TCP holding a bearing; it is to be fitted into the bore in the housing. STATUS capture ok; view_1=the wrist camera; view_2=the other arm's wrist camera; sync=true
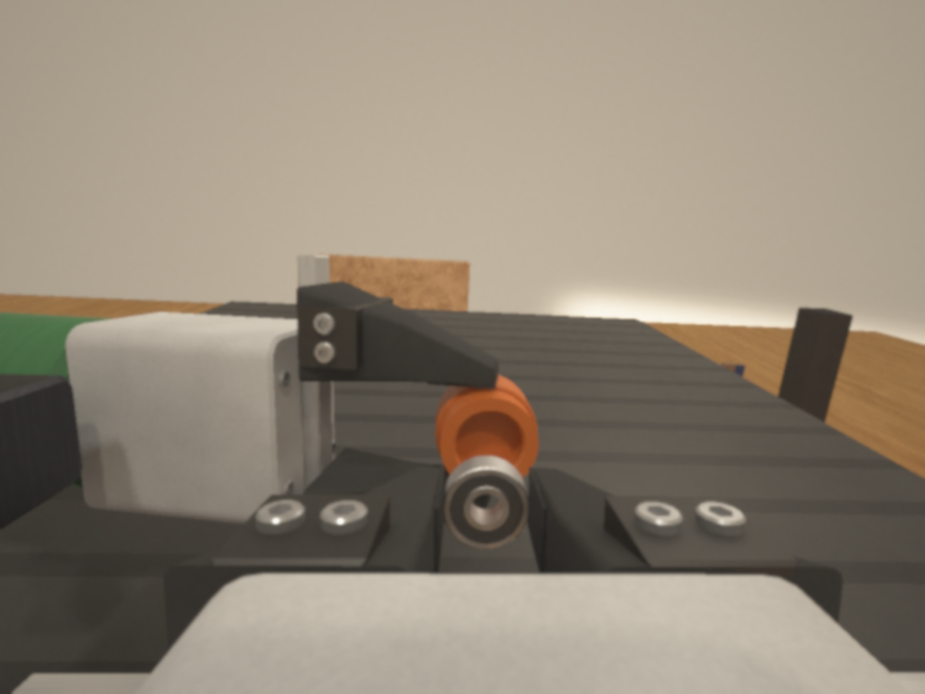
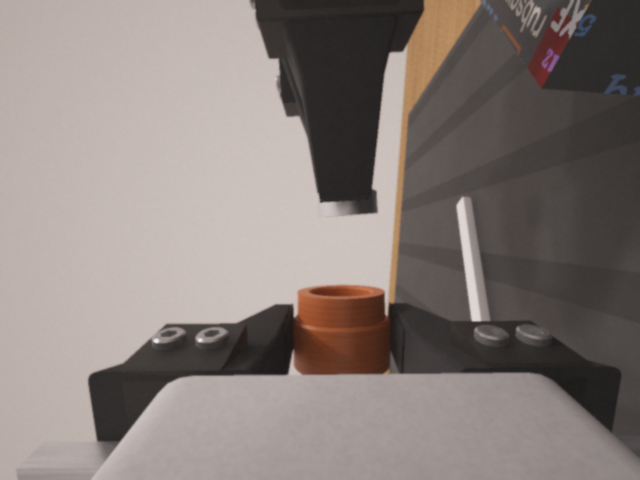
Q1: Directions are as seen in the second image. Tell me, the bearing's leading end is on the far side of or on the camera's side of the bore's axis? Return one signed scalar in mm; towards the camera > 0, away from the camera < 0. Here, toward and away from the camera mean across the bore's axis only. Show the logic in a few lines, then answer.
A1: The second image: leading end at (347, 215), bore at (340, 290)
The first image: leading end at (485, 494), bore at (489, 445)
Let g be the gap along the axis, d the offset away from the second image's camera, and s the offset to the right in the second image
s ≈ 2.4 mm
In the second image it looks 23.8 mm out along the axis: 0.99 g + 0.16 d = 23.8
In the first image it looks -3.9 mm across the axis (right is positive): 0.95 d - 0.32 s = -3.9
Solving: g = 24.6 mm, d = -3.3 mm
Final answer: 3.3

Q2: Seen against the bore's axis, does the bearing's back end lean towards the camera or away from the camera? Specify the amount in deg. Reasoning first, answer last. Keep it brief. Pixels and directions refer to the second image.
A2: If it were straight, the bearing would be seen about 94° from end-on
It's seen about 91° from end-on
Its back end leans 94 - 91 = 3° towards the camera, so its leading end points away from the camera
Final answer: towards, 3°

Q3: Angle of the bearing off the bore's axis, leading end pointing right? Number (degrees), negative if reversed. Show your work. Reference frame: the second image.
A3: Leading end at (347, 215)
10 mm back along its center line: (345, 184)
If it were straight, that would be at (347, 184)
The difference has a component of 1.6 px left
At about 3.14 px/mm, that's 1.6 / 3.14 = 0.5 mm
Its back end leans asin(0.5 / 10) = 3° that way, so its leading end points right
Final answer: 3

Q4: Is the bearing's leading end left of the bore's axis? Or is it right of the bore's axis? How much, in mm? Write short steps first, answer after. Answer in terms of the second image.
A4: Leading end at (347, 215), bore at (340, 290)
Gap along the axis ≈ 24.7 mm
Pushed straight in, it lands at (348, 292)
Its miss has a component of 7.5 px right
Scale that way ≈ 3.08 px/mm
Offset = 7.5 / 3.08 = 2.4 mm
Final answer: right, 2.4 mm
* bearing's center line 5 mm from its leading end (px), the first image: (486, 504)
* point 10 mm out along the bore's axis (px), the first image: (493, 460)
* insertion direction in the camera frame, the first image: [-0.07, -0.18, 0.98]
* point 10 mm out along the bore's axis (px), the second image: (340, 260)
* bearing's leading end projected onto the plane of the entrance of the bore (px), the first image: (477, 452)

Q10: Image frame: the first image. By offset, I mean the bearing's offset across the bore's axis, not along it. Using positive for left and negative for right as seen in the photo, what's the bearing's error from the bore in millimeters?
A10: +3.9 mm
